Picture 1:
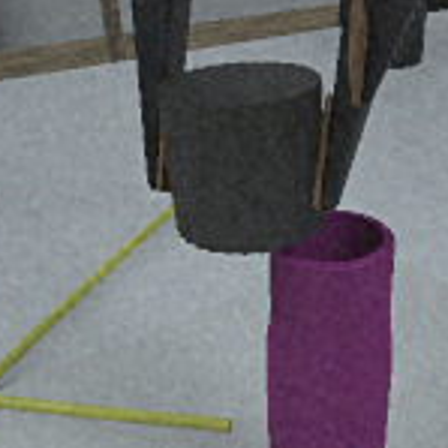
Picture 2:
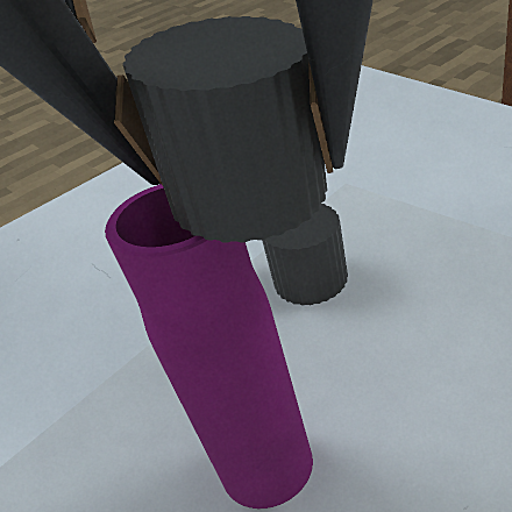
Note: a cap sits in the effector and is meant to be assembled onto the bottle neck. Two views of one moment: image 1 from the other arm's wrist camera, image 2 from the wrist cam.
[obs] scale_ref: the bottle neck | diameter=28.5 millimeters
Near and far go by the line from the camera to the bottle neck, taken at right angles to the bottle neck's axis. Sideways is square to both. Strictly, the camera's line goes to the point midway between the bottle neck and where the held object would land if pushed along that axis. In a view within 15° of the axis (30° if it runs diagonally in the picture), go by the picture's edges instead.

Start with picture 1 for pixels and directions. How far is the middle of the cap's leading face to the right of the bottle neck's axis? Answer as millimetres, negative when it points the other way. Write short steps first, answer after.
Bottom at (251, 219), bottle neck at (331, 236)
Gap along the axis ≈ 2.4 mm
Pushed straight on, it lands at (251, 228)
Its miss has a component of 79.8 px left
Scale that way ≈ 4.43 px/mm
Offset = 79.8 / 4.43 = 18.0 mm
Answer: -18.0
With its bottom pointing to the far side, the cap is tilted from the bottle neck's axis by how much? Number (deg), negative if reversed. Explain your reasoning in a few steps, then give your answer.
Bottom at (251, 219)
30 mm back along its center line: (239, 85)
If it were straight, that would be at (244, 85)
The difference has a component of 0.4 px to the far side
At about 1.42 px/mm, that's 0.4 / 1.42 = 0.3 mm
Its top leans asin(0.3 / 30) = 1° that way, so its bottom points to the near side
Answer: -1
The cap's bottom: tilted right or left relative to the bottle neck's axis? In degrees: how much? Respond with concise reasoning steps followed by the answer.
Bottom at (251, 219)
30 mm back along its center line: (239, 85)
If it were straight, that would be at (244, 85)
The difference has a component of 5.6 px left
At about 4.91 px/mm, that's 5.6 / 4.91 = 1.1 mm
Its top leans asin(1.1 / 30) = 2° that way, so its bottom points right
Answer: Right, 2°
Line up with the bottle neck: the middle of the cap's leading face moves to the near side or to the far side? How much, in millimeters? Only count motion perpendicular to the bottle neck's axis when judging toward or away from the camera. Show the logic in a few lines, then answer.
Picture 1: bottom at (251, 219), bottle neck at (331, 236)
Picture 2: bottom at (250, 195), bottle neck at (169, 214)
Let g be the gap along the axis, d the offset away from picture 1's camera, and s the offset to the right in picture 1
s ≈ -18.0 mm
In picture 1 it looks 3.5 mm out along the axis: 0.89 g + 0.46 d + 0.03 s = 3.5
In picture 2 it looks -1.2 mm out along the axis: 0.86 g - 0.51 d + 0.06 s = -1.2
Solving: g = 2.4 mm, d = 4.2 mm
Answer: Near side, 4.2 mm
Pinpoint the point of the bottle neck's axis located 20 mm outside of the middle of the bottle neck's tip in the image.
(333, 150)
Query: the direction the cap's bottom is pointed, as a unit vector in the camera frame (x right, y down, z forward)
[0.06, 0.84, 0.54]
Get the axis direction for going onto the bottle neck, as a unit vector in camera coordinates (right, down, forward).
[0.02, 0.84, 0.55]
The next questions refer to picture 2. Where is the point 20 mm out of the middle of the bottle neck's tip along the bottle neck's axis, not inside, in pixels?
(136, 129)
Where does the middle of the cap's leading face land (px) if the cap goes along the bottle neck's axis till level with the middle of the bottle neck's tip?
(252, 204)
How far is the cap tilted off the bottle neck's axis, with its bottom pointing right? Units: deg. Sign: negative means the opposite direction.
-2
